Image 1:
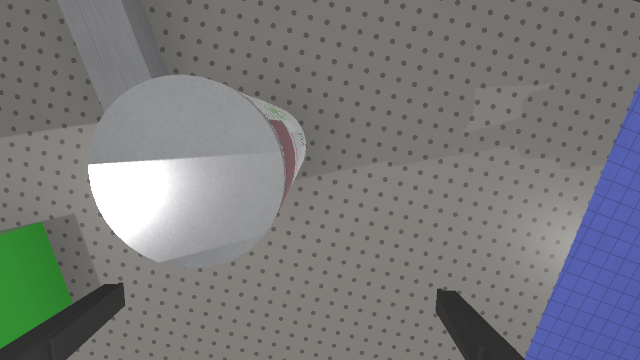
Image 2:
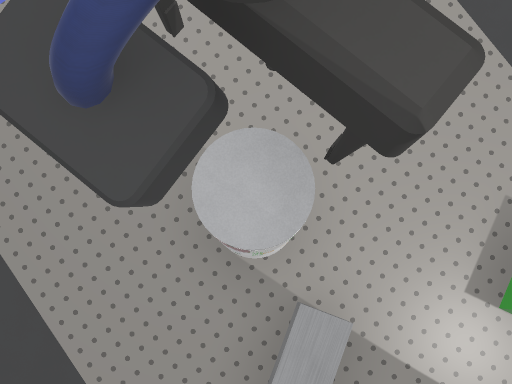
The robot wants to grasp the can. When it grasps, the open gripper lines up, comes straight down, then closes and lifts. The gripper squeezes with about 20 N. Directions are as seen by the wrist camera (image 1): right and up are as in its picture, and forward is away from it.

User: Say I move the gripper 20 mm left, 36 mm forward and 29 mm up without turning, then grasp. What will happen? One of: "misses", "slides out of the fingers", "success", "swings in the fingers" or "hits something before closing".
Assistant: success

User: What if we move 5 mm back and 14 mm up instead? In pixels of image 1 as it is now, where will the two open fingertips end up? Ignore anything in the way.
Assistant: [113, 243] and [442, 250]

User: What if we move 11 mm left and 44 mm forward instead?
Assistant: [162, 256] and [370, 259]
